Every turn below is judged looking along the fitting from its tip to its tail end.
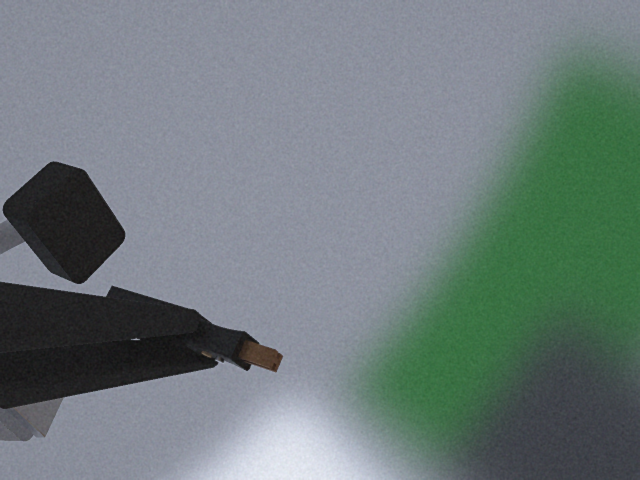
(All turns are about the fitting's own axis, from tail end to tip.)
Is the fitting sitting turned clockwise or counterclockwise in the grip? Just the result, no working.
counterclockwise
